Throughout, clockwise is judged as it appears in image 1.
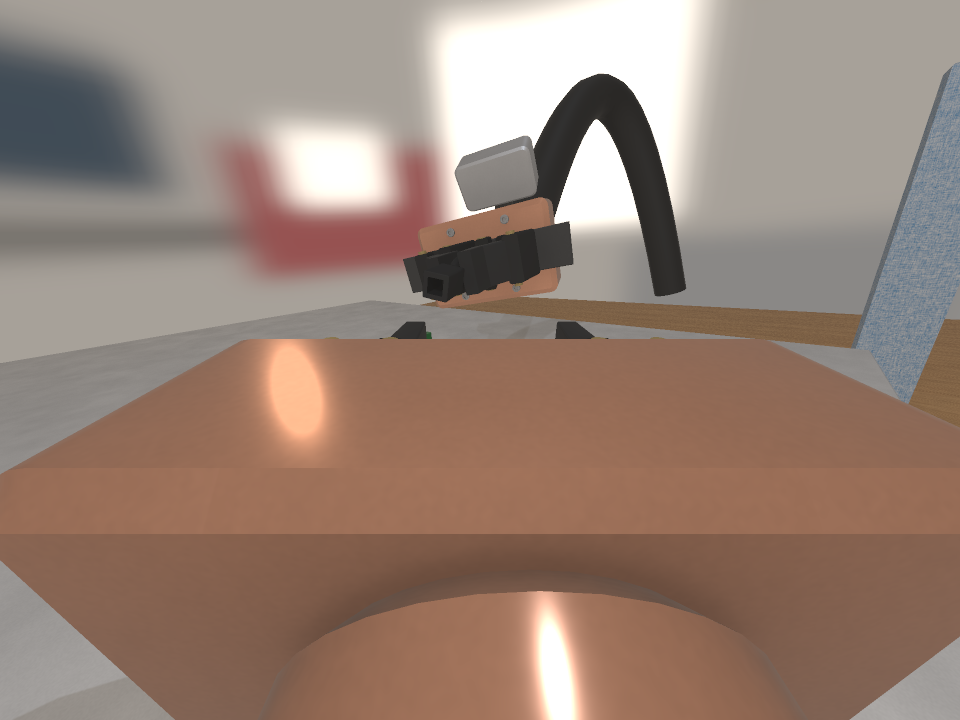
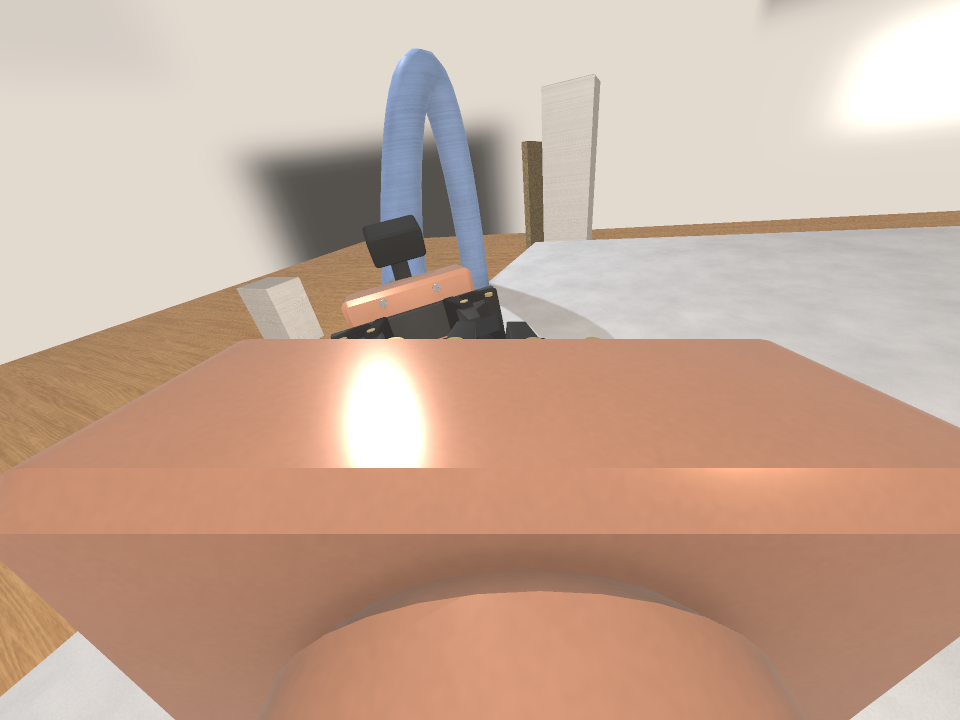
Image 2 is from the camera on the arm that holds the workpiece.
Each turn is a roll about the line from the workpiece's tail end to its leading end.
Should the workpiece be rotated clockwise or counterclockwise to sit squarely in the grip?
Counterclockwise
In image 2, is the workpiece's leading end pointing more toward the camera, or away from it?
Away
